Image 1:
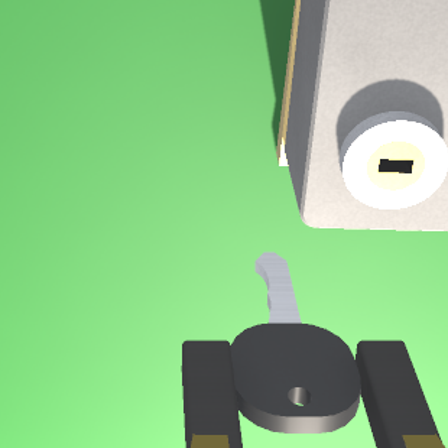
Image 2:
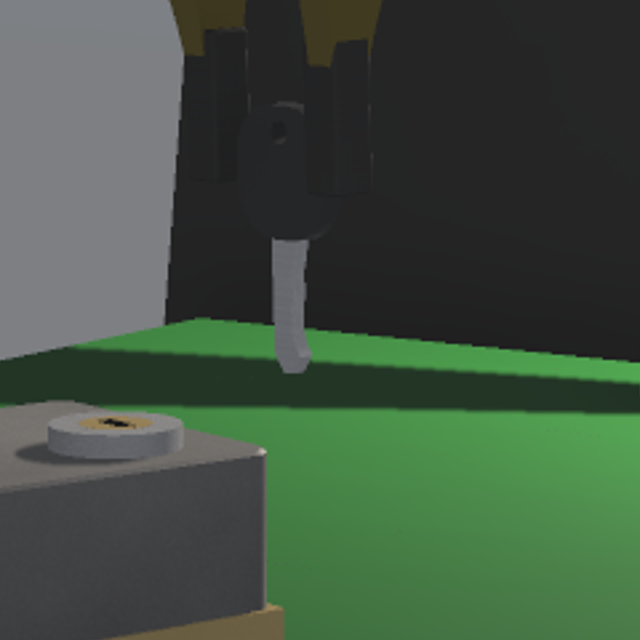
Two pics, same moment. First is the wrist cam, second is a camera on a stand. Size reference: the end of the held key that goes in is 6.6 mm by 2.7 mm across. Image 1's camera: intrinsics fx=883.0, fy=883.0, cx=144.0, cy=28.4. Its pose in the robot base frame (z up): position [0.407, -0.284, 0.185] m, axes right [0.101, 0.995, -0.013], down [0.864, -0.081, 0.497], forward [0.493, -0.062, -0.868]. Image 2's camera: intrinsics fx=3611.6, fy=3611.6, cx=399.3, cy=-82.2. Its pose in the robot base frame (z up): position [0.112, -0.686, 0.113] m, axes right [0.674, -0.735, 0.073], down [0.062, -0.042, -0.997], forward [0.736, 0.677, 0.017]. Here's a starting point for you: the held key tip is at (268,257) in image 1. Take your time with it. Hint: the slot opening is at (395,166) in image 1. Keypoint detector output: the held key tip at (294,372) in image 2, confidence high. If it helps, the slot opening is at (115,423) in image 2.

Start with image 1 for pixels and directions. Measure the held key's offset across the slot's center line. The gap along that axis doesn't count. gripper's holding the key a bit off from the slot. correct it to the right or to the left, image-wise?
to the right

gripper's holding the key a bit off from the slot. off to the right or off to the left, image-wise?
to the left

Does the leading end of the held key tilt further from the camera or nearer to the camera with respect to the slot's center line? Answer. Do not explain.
further

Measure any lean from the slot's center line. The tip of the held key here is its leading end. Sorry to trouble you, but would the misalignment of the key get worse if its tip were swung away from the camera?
Yes

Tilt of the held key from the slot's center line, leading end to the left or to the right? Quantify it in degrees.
left, 1.3°

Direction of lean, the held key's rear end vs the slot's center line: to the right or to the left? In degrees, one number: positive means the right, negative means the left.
+1.3

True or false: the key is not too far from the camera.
False

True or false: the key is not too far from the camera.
False

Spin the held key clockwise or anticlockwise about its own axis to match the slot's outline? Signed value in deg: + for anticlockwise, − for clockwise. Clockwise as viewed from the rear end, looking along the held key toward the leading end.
-1.5
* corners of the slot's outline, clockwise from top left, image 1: (379,158), (413,159), (411,173), (377,172)
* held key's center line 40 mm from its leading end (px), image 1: (299,404)
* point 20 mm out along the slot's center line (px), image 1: (421,224)
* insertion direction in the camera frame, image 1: [0.01, -0.42, 0.91]
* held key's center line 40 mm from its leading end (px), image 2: (287,131)
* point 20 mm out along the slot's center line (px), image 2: (116,304)
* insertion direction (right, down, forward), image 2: [-0.01, 1.00, 0.04]
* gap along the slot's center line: 10.5 mm
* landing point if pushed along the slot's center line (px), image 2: (293,435)
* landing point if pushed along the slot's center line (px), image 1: (263,226)

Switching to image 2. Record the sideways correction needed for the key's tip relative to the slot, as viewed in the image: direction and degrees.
Left, 2.0°
